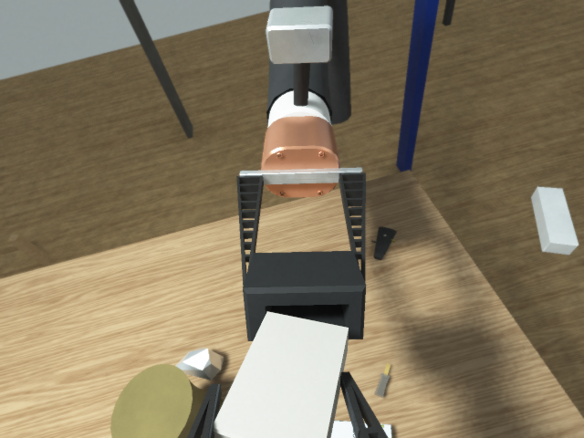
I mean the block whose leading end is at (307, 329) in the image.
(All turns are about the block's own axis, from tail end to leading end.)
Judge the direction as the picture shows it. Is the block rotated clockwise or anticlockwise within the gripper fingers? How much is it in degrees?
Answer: 4° anticlockwise
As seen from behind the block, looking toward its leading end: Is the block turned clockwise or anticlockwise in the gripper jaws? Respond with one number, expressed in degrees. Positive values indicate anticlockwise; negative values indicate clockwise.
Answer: 4
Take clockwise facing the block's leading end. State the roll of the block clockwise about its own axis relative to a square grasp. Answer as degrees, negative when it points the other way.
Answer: 4
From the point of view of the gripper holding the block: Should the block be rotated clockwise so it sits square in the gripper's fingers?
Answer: Yes
